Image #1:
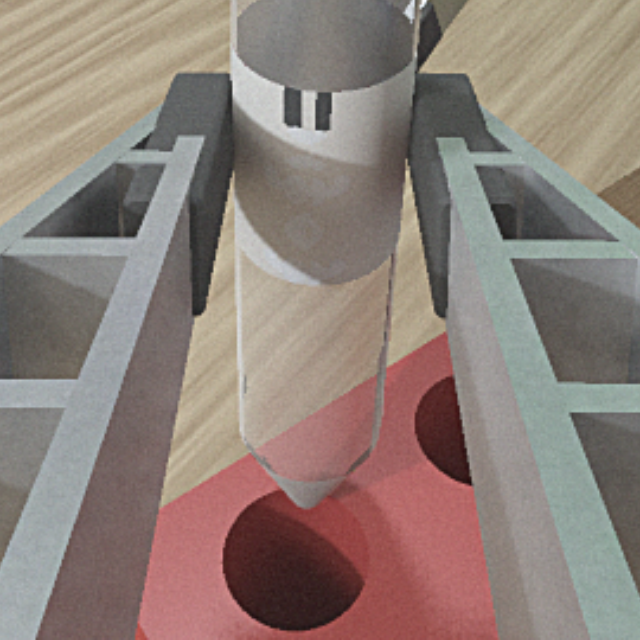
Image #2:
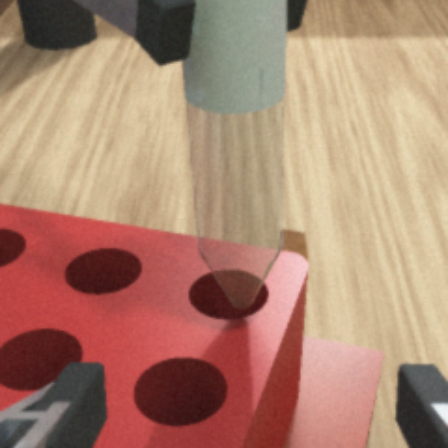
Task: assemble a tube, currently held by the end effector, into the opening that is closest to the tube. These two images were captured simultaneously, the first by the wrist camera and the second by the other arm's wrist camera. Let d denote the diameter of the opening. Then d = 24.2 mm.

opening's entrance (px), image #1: (295, 555)
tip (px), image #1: (307, 492)
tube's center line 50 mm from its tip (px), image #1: (315, 287)
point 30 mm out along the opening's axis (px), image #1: (293, 442)
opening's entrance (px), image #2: (228, 293)
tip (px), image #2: (242, 302)
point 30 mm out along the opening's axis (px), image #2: (226, 207)
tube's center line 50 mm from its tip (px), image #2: (236, 143)
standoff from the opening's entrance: 3.3 mm
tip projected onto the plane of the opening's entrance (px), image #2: (242, 311)
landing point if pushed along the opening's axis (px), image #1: (307, 504)

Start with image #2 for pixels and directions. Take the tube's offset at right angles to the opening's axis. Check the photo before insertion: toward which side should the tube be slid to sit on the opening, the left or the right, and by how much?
The left, 3.9 mm

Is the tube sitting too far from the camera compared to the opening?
No

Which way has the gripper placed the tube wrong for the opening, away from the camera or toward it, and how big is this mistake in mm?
Toward the camera, 8.3 mm.

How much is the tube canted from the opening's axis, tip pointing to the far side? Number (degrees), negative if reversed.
1

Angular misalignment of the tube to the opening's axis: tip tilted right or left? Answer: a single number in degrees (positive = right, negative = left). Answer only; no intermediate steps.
1

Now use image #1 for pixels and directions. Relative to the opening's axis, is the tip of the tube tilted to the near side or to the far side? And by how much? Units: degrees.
0°

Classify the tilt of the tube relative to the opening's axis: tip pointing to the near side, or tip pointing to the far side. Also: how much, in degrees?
0°

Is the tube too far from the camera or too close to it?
Too far from the camera, by 9.0 mm.
